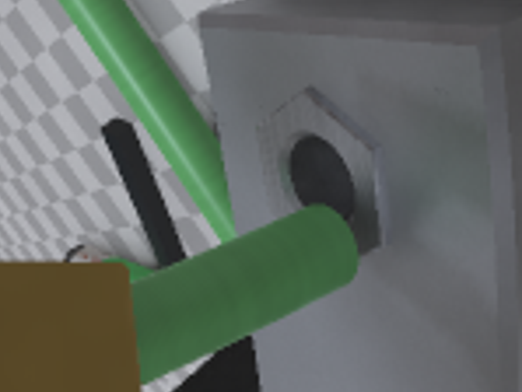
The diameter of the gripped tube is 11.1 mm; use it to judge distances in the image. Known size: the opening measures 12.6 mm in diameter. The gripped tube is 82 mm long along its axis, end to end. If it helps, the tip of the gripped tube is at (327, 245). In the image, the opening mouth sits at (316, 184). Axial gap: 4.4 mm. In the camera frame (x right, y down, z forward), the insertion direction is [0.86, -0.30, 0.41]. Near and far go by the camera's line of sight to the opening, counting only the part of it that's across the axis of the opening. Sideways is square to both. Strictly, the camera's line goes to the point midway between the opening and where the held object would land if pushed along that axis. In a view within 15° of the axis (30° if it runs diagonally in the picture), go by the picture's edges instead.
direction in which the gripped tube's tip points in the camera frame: [0.87, -0.26, 0.42]
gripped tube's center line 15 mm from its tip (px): (235, 289)
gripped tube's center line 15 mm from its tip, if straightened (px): (235, 293)
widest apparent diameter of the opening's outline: 96 px
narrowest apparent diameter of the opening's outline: 58 px
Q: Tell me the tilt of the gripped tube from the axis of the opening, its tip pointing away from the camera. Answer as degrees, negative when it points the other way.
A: 1
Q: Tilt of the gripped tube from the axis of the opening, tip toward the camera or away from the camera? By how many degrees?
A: 1° away
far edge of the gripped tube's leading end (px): (303, 256)
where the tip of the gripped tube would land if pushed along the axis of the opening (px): (351, 232)
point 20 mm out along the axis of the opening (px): (195, 241)
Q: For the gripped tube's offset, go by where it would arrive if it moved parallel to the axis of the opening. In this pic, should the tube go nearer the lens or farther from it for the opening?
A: Farther
